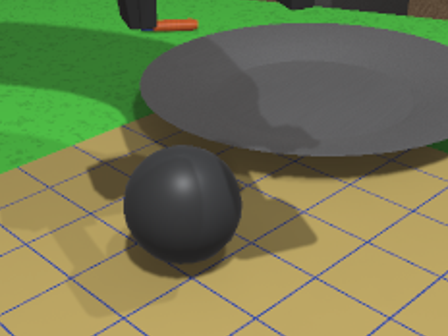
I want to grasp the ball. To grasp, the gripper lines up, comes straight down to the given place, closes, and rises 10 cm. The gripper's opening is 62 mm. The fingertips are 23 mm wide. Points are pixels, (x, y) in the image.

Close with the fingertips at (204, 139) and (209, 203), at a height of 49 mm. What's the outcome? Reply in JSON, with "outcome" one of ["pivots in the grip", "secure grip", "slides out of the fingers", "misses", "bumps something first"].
{"outcome": "slides out of the fingers"}
